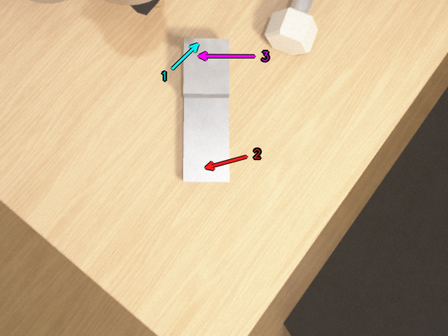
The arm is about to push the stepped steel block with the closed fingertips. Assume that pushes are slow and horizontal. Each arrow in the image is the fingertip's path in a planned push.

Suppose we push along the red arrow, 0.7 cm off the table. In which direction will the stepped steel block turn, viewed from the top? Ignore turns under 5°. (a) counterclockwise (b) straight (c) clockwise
c
